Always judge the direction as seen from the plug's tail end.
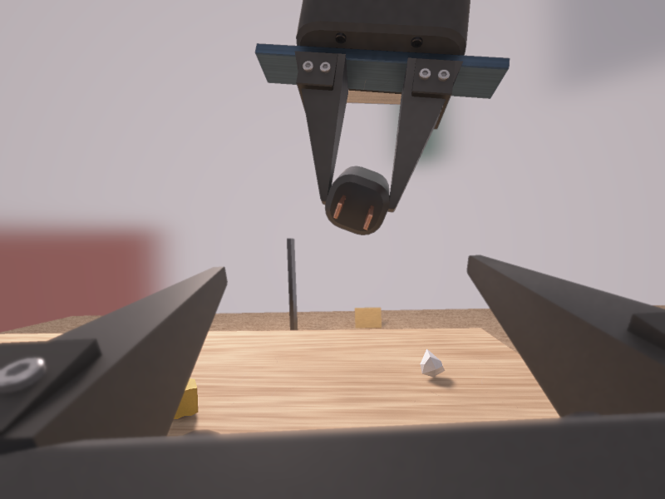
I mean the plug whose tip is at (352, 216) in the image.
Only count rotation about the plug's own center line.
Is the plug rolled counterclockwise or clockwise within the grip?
counterclockwise
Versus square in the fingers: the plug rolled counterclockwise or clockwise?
counterclockwise
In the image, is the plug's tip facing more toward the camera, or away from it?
toward
